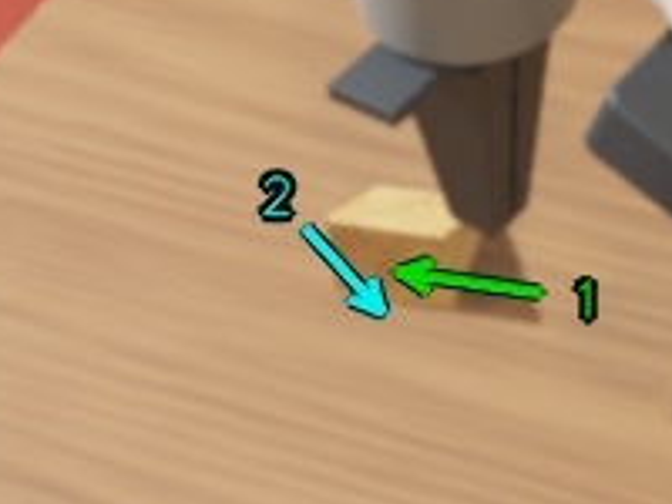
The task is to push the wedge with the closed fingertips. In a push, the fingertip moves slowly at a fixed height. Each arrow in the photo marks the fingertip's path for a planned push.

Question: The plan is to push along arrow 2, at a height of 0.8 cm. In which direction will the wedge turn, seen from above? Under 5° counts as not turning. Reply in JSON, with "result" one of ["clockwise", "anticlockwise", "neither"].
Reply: {"result": "anticlockwise"}
